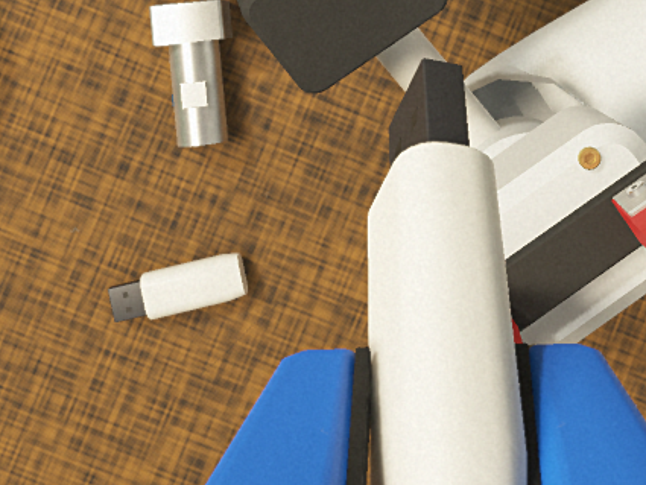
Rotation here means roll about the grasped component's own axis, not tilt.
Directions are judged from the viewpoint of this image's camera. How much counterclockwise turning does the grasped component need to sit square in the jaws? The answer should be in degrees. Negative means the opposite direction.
20
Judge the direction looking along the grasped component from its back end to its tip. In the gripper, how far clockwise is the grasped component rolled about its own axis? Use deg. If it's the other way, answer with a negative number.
20
